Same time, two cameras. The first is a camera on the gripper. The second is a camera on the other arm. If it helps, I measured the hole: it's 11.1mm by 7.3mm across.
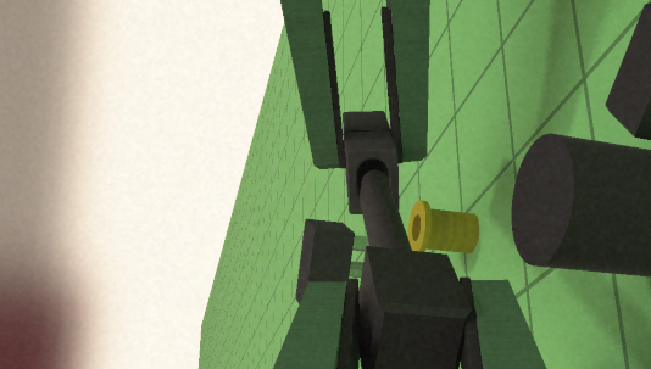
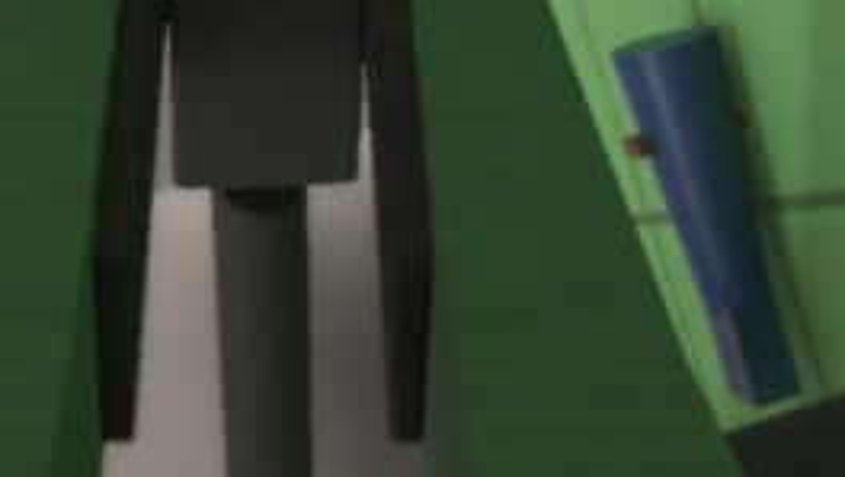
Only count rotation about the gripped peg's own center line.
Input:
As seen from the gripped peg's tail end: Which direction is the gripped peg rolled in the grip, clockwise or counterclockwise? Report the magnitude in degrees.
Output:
10 deg clockwise

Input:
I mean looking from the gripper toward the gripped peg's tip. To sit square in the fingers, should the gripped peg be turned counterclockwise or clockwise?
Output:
Counterclockwise

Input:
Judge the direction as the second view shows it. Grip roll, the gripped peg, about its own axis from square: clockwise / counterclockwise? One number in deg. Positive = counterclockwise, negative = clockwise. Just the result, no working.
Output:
10

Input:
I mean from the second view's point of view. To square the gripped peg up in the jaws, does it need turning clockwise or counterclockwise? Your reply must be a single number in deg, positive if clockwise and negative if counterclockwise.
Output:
10
